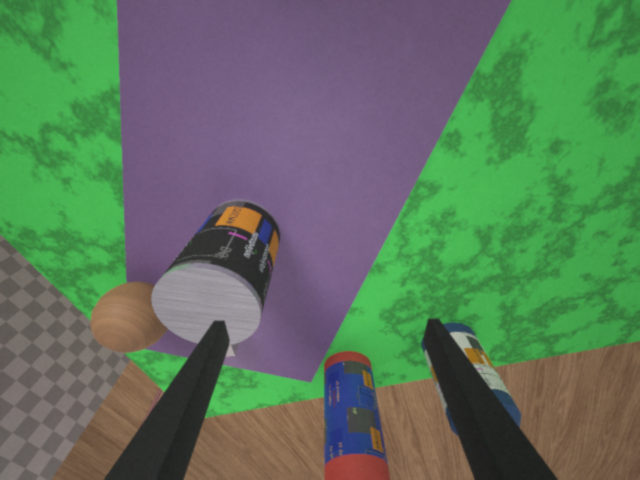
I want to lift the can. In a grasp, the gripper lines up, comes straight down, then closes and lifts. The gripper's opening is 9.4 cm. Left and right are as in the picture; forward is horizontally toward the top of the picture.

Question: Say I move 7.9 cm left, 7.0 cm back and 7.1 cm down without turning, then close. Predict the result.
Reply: It slips out as the fingers close.

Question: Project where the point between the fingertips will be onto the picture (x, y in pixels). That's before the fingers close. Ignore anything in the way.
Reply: [227, 320]

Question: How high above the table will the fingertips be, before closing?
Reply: 8.7 cm
